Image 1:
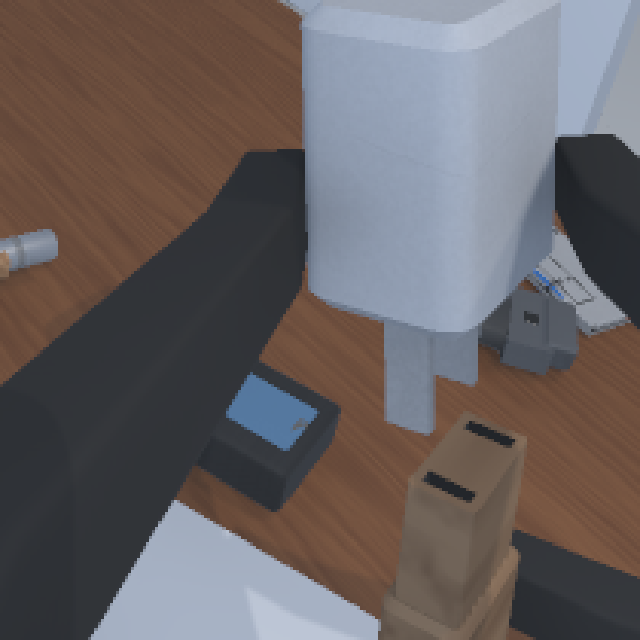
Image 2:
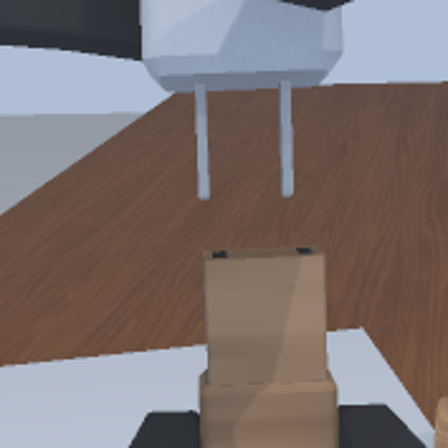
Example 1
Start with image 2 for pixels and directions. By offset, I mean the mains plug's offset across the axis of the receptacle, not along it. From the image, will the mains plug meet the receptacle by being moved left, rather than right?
No
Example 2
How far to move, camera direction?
5.5 mm toward the camera.
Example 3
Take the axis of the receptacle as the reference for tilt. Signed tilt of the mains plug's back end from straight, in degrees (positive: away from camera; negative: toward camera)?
+7.1°
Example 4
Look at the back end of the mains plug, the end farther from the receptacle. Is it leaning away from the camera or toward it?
Away
